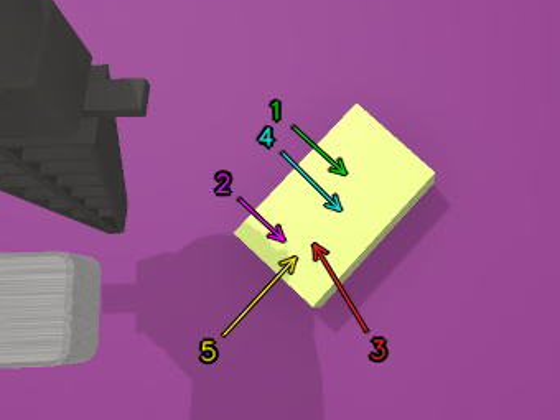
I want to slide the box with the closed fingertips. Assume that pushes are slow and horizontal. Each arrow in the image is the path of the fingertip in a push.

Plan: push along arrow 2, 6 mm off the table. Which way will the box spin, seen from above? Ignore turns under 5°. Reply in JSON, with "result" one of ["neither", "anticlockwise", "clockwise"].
{"result": "anticlockwise"}
